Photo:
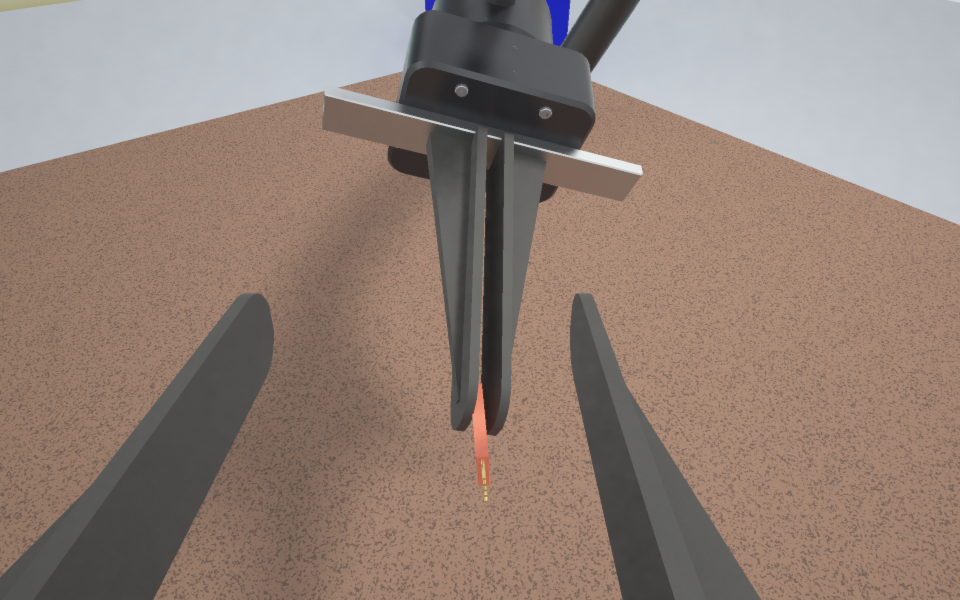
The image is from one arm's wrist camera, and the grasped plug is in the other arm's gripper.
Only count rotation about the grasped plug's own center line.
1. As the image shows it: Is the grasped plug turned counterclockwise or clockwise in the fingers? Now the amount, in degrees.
19 degrees counterclockwise
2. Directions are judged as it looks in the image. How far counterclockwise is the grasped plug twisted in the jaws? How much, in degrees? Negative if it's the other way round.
19
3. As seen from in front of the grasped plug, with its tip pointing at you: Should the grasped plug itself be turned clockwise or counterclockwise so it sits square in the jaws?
clockwise
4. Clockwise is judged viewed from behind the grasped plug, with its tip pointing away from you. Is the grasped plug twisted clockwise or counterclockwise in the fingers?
clockwise
